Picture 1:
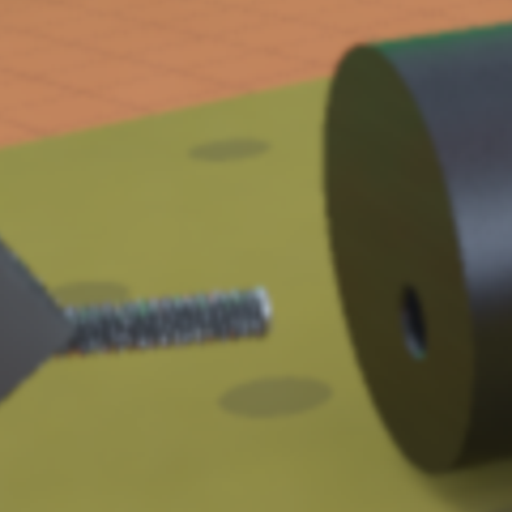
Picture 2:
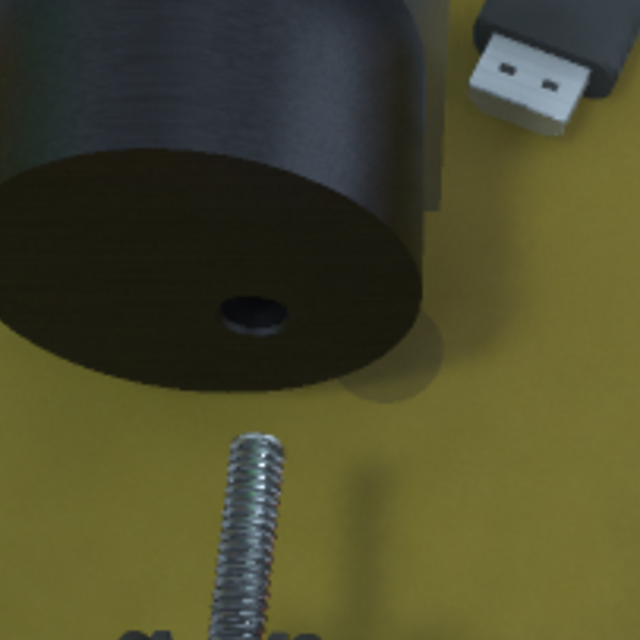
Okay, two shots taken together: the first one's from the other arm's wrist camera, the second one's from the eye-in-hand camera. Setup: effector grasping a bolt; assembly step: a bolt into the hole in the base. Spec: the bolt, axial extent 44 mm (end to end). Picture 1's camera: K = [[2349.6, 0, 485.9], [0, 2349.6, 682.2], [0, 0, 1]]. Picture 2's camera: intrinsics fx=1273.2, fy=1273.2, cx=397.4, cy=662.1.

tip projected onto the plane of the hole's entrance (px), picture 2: (265, 294)
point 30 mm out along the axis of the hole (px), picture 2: (241, 569)
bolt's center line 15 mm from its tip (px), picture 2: (243, 576)
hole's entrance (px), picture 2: (253, 316)
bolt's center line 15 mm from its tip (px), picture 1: (128, 326)
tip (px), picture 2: (258, 445)
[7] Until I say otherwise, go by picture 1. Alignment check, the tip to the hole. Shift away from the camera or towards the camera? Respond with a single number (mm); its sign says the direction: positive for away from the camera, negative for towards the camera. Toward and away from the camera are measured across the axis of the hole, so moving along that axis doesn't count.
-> +3.2
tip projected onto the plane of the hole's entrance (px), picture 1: (415, 285)
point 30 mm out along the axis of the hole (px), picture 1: (156, 369)
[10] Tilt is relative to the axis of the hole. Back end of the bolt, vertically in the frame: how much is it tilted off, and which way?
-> 5°, up
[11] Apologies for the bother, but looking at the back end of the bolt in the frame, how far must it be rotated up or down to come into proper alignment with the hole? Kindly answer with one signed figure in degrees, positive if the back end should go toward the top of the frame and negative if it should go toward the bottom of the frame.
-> -5°
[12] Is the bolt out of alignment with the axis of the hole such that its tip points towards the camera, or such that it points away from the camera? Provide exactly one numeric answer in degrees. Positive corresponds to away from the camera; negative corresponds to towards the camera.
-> -2
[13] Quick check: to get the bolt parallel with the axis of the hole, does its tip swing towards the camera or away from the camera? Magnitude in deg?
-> 2 degrees away
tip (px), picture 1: (264, 313)
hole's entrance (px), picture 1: (413, 320)
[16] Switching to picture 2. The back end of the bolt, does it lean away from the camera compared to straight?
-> No
